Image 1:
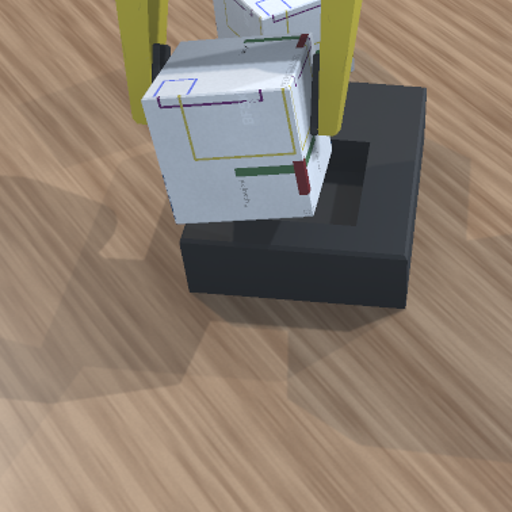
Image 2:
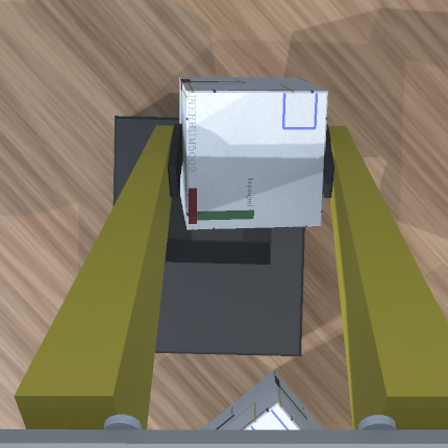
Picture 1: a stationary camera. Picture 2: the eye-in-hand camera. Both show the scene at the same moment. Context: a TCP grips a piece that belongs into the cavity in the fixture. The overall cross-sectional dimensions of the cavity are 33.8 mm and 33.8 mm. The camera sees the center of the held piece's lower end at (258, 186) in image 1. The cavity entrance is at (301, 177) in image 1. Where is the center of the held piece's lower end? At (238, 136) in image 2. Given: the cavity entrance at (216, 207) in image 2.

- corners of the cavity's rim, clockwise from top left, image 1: (251, 133), (370, 142), (356, 226), (226, 216)
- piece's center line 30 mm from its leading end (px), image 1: (232, 72)
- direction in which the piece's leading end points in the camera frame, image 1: [0.10, 0.82, 0.56]
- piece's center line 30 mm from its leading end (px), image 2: (255, 159)
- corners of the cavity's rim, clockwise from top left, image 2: (160, 149), (273, 152), (270, 264), (158, 261)
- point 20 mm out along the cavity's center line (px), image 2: (212, 212)
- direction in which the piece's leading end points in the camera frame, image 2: [-0.15, -0.26, 0.95]
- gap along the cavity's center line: 15.3 mm
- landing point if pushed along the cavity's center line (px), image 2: (239, 138)
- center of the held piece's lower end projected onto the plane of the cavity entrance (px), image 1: (263, 230)
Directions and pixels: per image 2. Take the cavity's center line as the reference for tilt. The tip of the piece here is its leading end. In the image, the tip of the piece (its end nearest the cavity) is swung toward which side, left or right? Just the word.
left
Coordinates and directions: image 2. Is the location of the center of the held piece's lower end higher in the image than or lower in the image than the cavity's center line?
higher
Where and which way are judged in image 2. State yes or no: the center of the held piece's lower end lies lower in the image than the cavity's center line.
no
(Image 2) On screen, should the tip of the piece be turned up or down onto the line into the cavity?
down
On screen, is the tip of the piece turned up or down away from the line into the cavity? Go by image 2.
up
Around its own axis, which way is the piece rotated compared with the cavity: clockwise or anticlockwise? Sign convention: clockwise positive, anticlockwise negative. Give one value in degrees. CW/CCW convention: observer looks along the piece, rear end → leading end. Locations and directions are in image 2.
-1
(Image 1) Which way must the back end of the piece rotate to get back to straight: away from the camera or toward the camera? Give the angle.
Toward the camera, 14°
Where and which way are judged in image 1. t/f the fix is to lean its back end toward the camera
true
